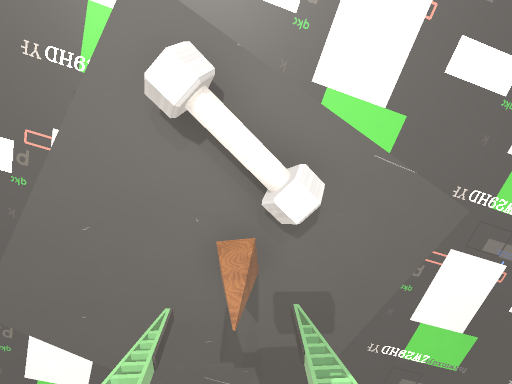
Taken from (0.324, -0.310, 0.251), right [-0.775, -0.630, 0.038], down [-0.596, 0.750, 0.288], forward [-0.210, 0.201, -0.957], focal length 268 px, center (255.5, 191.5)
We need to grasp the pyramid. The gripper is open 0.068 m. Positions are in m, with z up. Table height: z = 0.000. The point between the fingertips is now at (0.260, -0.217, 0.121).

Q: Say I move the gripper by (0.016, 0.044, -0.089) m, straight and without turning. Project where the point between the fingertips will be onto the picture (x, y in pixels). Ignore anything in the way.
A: (193, 265)

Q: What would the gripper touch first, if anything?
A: The pyramid

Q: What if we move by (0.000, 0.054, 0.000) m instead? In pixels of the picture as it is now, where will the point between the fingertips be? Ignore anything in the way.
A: (179, 368)

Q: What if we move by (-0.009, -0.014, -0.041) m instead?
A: (256, 264)

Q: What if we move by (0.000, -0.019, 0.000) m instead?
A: (252, 290)

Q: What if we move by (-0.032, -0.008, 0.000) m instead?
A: (283, 329)
